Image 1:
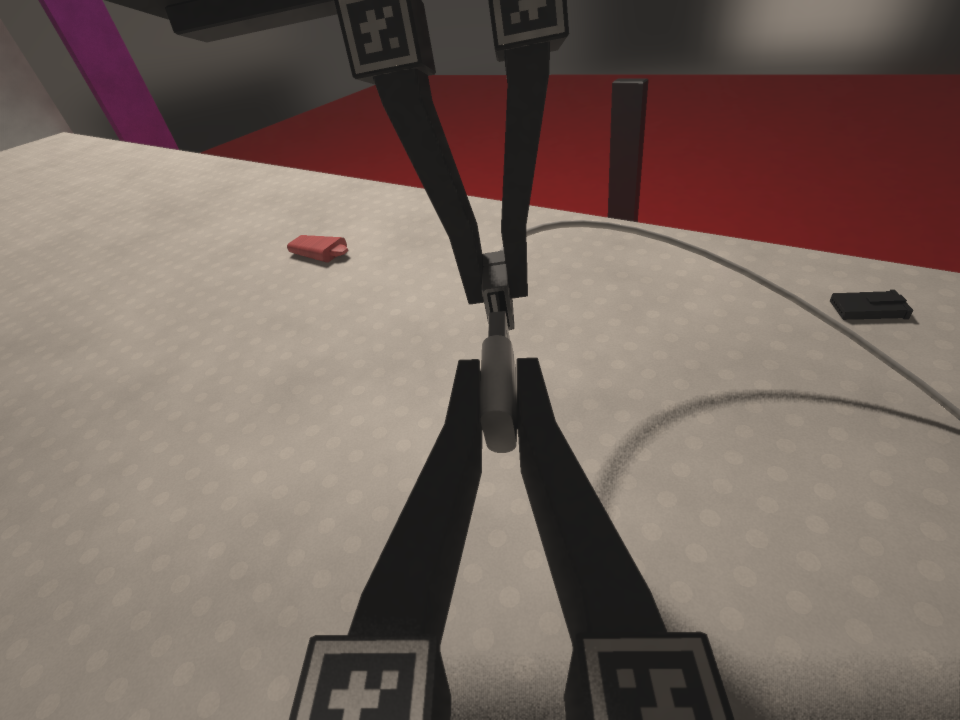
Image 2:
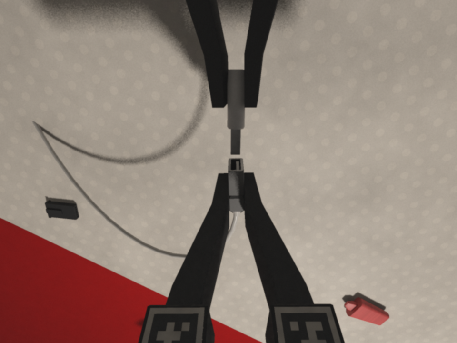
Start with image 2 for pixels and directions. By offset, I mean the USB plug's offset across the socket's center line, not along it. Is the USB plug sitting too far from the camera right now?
Yes
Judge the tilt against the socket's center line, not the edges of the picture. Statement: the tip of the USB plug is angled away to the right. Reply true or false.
false
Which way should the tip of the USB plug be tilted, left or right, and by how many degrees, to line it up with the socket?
Right, 2 degrees
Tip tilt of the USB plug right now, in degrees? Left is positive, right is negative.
+2°
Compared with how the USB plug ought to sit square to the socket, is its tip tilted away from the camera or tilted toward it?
Toward it
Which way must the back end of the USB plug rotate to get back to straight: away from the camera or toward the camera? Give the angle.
Toward the camera, 6°
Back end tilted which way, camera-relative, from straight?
Away from the camera.
